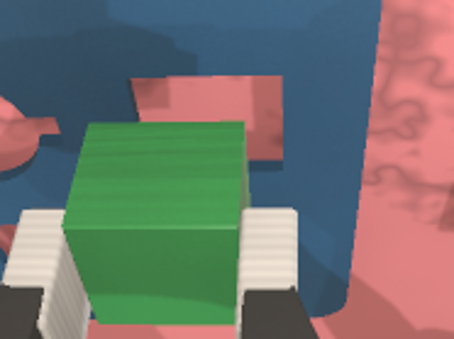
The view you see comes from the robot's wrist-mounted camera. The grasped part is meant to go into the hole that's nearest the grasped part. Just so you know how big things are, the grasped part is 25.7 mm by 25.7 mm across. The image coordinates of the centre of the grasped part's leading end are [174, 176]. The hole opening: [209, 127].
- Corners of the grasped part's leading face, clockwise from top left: [88, 122], [244, 119], [251, 224], [116, 224]
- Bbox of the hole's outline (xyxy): [125, 75, 283, 173]
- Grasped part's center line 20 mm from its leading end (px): [161, 268]
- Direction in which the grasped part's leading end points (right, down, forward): [-0.02, -0.74, 0.67]
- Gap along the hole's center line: 13.6 mm
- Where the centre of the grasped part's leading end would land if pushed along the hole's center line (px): [180, 117]
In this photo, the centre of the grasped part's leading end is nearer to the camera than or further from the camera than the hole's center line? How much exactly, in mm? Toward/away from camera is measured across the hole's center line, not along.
Nearer, 2.3 mm
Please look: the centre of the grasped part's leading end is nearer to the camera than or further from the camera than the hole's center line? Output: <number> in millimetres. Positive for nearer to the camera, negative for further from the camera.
2.3
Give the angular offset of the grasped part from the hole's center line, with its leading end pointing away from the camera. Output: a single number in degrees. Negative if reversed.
6.8
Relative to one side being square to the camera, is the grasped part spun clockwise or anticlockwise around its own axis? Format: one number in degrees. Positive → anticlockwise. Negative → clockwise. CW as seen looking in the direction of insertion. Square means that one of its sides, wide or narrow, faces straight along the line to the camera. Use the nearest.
12.6
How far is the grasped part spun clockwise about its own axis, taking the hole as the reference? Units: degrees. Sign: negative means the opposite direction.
0.0
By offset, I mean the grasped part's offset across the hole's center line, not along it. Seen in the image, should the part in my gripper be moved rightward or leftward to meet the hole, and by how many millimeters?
Rightward, 5.5 mm
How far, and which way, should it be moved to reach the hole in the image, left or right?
5.5 mm right
